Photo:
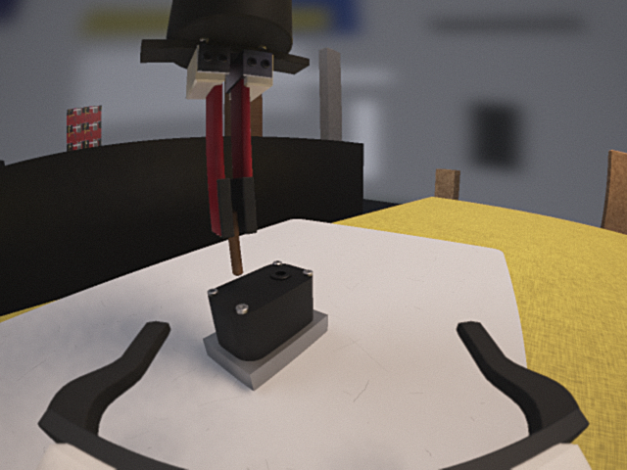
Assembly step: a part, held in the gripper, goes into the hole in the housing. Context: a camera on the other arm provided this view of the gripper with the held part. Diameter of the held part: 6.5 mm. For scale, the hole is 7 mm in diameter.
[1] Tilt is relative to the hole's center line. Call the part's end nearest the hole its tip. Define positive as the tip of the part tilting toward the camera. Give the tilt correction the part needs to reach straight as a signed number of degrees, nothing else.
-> -6
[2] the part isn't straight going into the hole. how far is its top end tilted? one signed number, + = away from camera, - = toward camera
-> +6°
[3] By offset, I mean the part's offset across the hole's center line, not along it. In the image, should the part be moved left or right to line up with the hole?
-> Right
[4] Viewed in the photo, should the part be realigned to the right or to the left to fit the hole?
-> Right
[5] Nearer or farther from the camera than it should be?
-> nearer
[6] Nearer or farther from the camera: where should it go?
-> farther
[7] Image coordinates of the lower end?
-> [238, 274]
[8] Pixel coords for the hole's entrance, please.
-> [280, 273]
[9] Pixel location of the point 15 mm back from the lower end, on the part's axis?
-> [235, 249]
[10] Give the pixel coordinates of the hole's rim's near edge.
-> [281, 275]
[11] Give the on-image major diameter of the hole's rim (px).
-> 11
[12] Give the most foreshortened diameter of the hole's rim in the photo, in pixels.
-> 5
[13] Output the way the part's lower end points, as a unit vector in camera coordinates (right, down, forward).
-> [0.05, 0.98, 0.18]
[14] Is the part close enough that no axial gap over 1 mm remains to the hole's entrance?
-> No
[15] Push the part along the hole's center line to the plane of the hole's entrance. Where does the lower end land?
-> [239, 284]
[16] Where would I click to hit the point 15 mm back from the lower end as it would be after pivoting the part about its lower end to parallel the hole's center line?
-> [235, 250]
